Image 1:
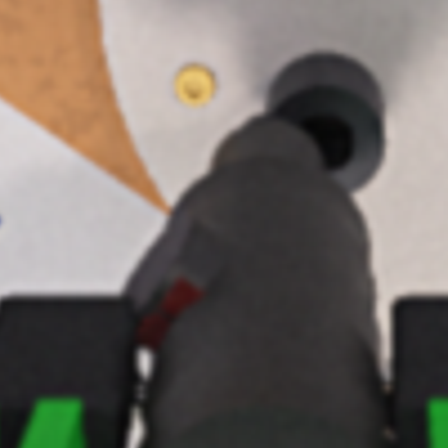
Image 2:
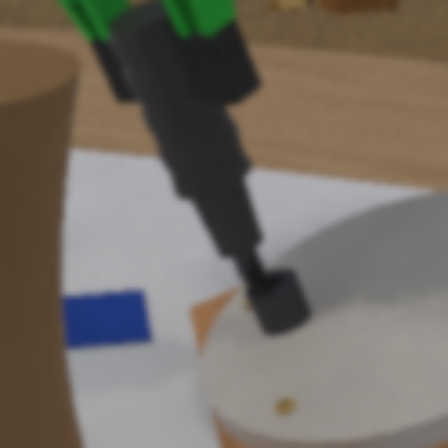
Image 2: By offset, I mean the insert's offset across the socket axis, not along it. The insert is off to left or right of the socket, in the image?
Left
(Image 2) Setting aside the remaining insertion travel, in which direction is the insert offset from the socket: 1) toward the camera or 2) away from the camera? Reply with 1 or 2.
2
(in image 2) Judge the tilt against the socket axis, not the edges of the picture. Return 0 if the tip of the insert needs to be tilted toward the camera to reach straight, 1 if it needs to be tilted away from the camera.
0
